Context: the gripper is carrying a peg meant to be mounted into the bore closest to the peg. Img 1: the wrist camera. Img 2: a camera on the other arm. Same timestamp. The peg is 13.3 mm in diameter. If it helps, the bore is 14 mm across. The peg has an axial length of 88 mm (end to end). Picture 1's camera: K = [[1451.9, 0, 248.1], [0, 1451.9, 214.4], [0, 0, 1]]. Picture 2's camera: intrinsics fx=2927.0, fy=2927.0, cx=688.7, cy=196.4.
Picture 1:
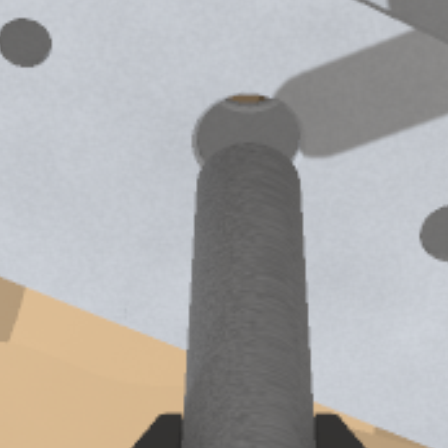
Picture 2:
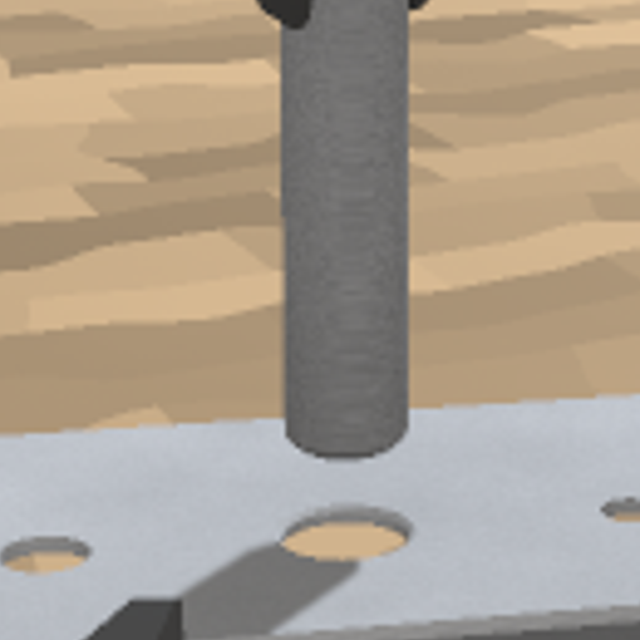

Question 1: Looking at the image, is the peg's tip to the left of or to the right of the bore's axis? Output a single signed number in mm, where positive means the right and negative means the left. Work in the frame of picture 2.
0

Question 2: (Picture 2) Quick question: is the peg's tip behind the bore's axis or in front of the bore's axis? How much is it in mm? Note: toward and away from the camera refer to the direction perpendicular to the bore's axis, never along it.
0 mm

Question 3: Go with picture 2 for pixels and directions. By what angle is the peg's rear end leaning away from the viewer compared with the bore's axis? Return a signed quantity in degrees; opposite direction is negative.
0

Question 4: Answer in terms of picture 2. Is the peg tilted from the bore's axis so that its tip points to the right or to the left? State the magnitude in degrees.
0 deg
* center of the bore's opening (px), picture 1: (248, 142)
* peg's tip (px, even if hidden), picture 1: (248, 182)
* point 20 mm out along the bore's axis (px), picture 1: (248, 223)
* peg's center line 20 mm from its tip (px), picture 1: (248, 272)
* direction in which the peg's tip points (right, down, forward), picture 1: [0.00, -0.54, 0.84]
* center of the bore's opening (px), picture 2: (345, 531)
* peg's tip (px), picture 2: (346, 441)
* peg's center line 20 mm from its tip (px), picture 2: (345, 267)
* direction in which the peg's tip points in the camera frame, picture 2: [-0.03, 0.96, 0.29]
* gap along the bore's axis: 11 mm
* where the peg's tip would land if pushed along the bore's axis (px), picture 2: (346, 532)
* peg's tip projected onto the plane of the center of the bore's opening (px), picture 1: (248, 140)
